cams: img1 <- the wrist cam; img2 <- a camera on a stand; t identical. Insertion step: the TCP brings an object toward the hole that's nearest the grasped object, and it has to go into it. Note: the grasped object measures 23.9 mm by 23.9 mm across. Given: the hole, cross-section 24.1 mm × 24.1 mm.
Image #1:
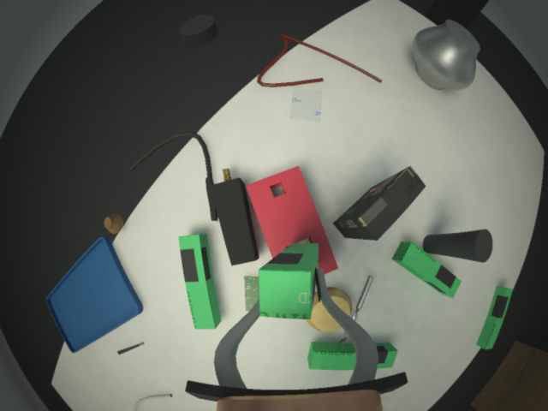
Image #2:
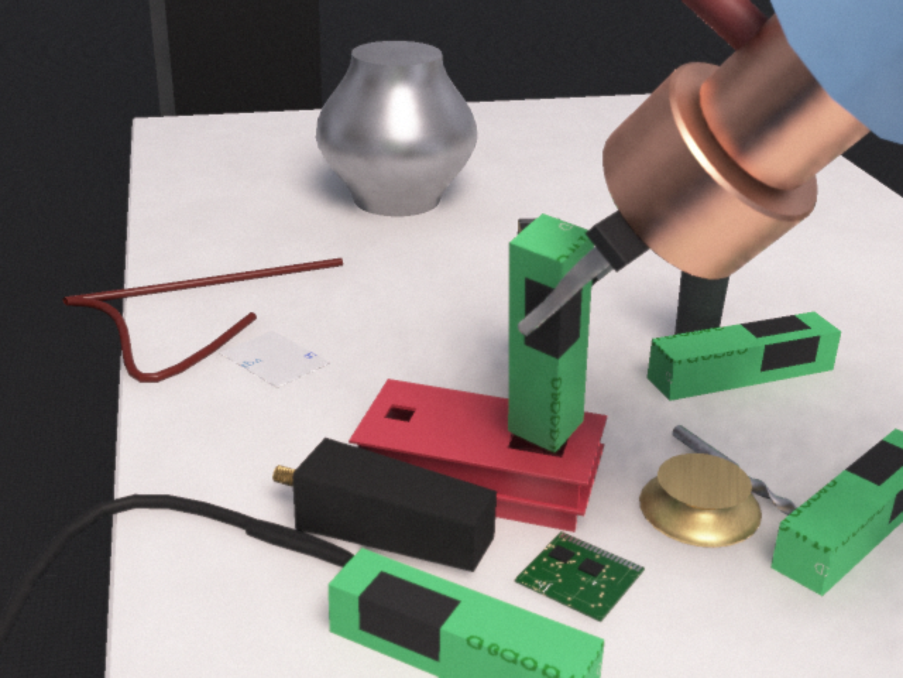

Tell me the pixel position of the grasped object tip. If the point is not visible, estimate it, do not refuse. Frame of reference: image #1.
x=304, y=256
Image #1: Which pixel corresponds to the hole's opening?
x=302, y=254
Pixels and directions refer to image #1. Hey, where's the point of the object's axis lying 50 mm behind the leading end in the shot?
x=298, y=269
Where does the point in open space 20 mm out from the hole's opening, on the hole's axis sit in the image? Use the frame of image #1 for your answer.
x=304, y=256
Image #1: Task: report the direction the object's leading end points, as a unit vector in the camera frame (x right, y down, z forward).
[0.21, 0.07, 0.98]
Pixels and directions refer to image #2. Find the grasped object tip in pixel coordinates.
x=545, y=426
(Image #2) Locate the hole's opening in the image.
x=539, y=437
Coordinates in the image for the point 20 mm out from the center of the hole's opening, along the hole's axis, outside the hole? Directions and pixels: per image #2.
x=542, y=398
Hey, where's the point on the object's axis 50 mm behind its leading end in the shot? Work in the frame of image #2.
x=548, y=339
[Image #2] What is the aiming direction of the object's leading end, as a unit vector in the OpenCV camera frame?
[0.03, 0.77, 0.64]
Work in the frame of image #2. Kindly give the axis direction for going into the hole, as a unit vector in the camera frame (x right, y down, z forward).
[-0.02, 0.87, 0.49]
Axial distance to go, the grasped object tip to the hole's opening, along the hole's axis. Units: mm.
5.3 mm
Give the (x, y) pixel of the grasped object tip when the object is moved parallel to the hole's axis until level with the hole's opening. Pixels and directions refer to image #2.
x=545, y=436
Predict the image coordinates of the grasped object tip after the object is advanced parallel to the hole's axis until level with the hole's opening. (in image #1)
x=304, y=256
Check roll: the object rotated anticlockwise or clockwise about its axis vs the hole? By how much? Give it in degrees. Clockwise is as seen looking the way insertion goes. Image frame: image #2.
Clockwise, 20.2°
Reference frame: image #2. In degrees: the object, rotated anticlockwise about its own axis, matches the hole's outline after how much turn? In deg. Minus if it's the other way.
20.2
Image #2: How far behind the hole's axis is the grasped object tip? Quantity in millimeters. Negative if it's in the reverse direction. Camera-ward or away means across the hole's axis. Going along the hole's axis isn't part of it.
0.7
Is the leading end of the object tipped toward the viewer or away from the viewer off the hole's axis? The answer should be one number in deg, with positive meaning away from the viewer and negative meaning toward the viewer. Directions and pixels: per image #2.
10.8
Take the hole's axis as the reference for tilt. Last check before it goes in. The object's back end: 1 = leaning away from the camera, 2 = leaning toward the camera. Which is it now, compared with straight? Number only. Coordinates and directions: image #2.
2
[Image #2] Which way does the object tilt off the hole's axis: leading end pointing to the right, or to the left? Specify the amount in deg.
Right, 1.8°
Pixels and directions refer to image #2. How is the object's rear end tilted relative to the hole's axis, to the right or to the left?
Left
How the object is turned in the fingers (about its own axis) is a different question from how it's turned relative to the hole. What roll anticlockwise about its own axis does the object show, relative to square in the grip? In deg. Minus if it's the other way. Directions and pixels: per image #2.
0.1
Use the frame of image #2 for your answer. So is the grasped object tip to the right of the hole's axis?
Yes
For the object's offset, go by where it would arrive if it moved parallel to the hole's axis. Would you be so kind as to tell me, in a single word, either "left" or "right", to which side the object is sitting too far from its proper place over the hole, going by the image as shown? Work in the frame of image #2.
right
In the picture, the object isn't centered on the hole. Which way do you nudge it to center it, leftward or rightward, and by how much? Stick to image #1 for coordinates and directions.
Leftward, 1.7 mm
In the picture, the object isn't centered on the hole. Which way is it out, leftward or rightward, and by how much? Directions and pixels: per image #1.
Rightward, 1.7 mm
